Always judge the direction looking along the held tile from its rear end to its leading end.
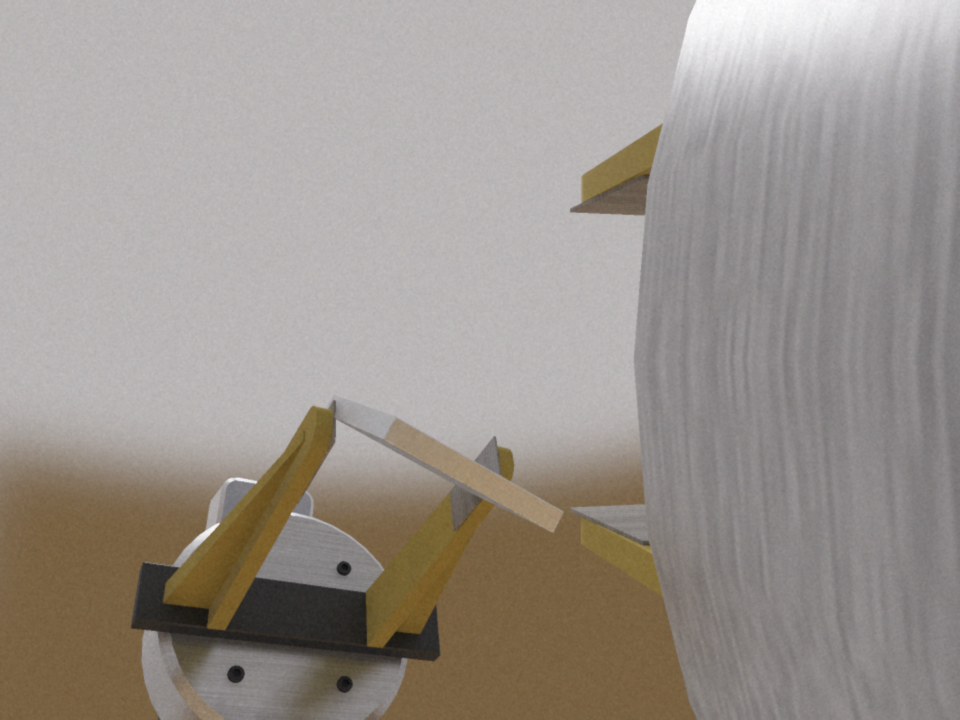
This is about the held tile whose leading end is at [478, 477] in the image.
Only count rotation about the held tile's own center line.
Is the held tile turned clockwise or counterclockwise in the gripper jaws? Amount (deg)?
counterclockwise, 16°
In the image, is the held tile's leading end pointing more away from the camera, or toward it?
toward
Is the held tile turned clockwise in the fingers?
no
